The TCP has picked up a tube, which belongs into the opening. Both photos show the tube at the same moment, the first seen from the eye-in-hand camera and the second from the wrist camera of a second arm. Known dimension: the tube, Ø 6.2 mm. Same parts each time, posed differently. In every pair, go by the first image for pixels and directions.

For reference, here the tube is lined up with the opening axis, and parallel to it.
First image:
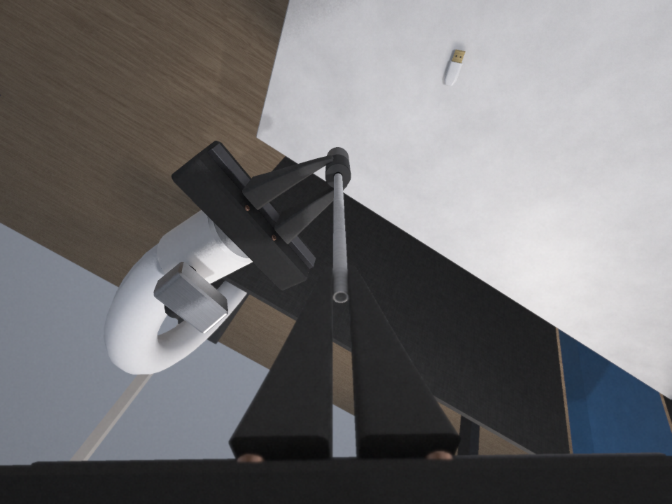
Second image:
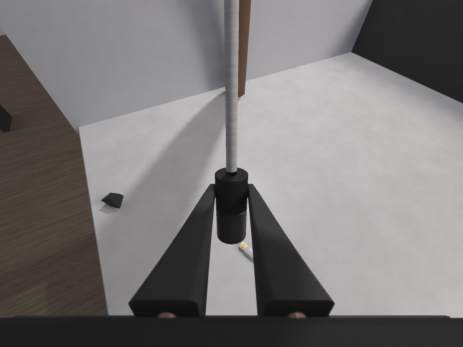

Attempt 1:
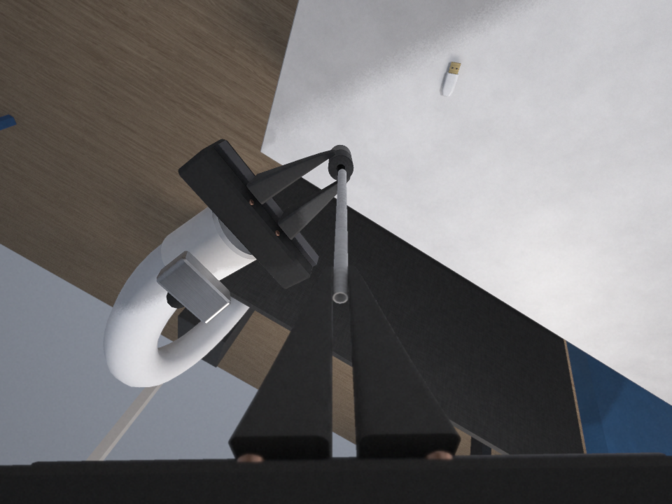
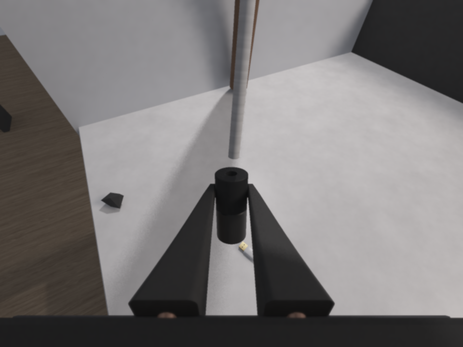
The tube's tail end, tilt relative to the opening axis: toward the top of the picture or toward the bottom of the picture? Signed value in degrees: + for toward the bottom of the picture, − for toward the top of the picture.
+6

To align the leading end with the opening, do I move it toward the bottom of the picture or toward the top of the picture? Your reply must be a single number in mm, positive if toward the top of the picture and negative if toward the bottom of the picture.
+0.9

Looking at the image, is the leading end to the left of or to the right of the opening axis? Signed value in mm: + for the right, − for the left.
+0.9
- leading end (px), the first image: (342, 173)
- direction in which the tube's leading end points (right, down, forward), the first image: [0.02, -0.58, 0.82]
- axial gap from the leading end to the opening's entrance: 10.4 mm

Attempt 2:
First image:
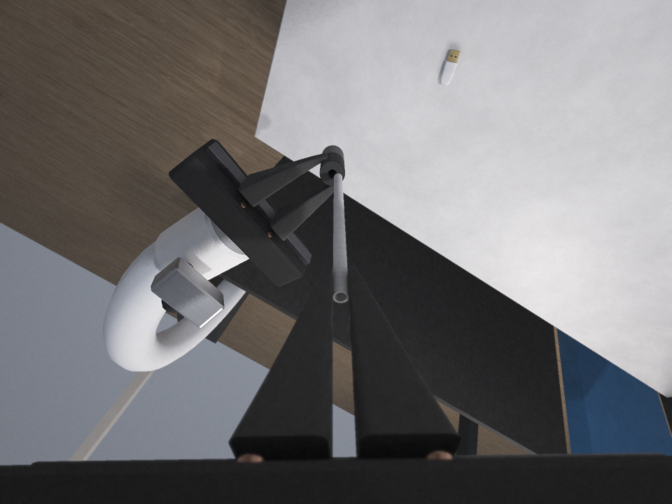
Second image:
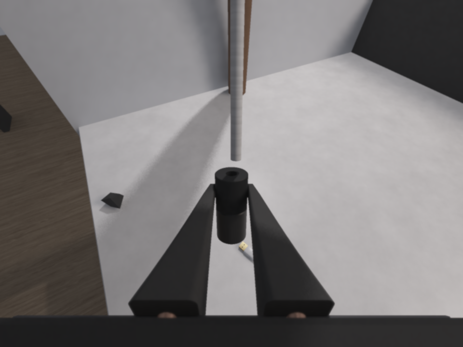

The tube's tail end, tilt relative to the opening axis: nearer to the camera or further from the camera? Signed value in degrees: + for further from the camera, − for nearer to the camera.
0

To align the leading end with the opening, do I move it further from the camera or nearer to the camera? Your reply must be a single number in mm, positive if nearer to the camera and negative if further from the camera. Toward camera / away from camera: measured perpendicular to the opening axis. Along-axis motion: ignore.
+0.2

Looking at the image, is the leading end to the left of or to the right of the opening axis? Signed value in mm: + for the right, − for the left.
+4.4
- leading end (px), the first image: (338, 177)
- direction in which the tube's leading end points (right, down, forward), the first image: [0.00, -0.55, 0.83]
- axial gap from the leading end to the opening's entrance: 7.5 mm

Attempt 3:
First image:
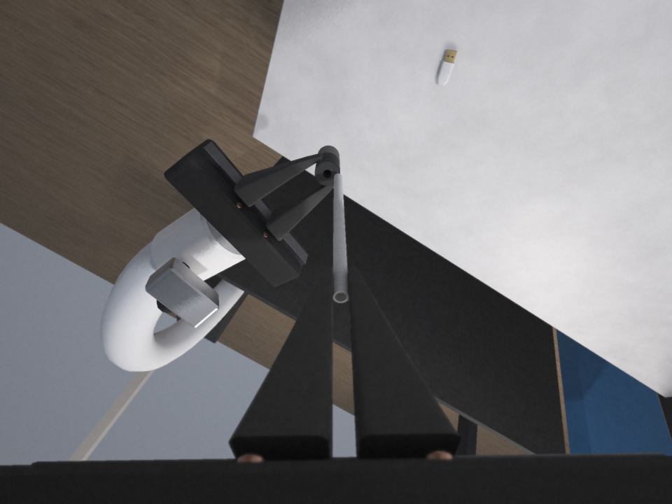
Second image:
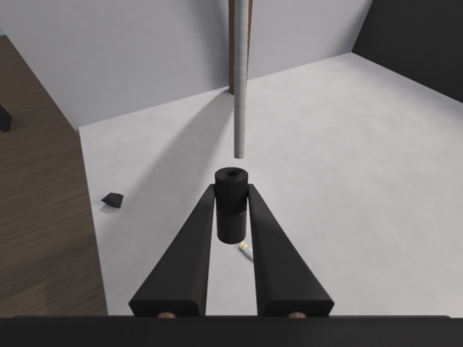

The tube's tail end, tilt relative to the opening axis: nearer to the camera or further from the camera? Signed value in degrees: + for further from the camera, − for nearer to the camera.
0

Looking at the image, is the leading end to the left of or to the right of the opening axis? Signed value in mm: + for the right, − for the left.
+8.2
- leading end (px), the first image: (338, 177)
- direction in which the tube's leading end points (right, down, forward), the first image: [0.00, -0.55, 0.83]
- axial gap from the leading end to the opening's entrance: 7.7 mm

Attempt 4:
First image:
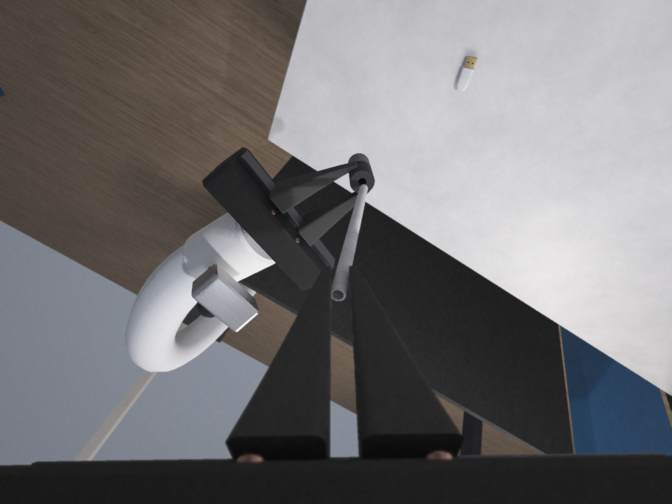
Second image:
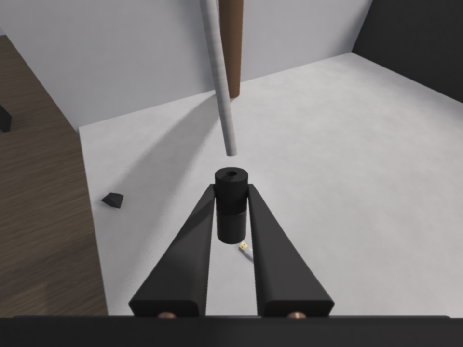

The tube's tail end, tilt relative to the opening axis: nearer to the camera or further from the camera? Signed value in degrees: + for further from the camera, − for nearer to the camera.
-6

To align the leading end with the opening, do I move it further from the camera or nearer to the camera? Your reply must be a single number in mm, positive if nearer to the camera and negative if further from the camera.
+0.2

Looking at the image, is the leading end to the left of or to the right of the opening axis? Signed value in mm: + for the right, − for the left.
+0.1
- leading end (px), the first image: (363, 188)
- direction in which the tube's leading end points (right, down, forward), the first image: [0.15, -0.49, 0.86]
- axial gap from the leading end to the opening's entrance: 12.2 mm
